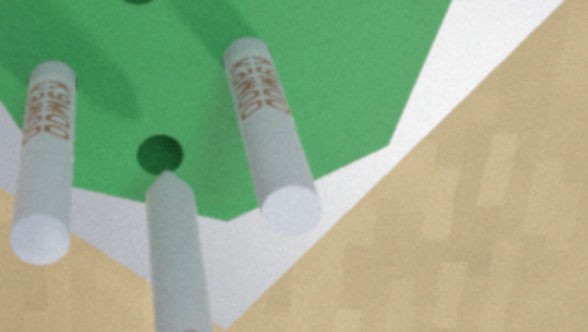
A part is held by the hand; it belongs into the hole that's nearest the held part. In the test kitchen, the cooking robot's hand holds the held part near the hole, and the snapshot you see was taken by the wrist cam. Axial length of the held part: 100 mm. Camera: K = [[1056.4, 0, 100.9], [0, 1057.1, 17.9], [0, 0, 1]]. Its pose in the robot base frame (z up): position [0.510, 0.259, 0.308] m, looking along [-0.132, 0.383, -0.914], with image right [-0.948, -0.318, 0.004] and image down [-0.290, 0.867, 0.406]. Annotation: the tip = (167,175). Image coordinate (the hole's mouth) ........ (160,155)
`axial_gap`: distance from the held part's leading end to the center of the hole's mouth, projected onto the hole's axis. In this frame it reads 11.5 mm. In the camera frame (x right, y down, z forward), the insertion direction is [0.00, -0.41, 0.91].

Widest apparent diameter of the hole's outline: 48 px
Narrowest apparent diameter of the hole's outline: 41 px
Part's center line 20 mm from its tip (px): (173,233)
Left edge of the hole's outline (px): (136,157)
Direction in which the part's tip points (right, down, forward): [0.00, -0.40, 0.92]
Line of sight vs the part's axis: 32 degrees
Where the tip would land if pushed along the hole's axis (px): (163,146)
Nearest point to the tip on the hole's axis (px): (163,184)

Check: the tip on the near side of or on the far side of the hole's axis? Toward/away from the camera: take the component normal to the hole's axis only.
Near side

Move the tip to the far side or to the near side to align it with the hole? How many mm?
Far side, 2.0 mm

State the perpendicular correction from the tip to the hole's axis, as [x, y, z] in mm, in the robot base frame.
[0.1, 2.2, 0.0]

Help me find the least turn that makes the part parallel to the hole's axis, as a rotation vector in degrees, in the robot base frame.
[0, 0, 0]
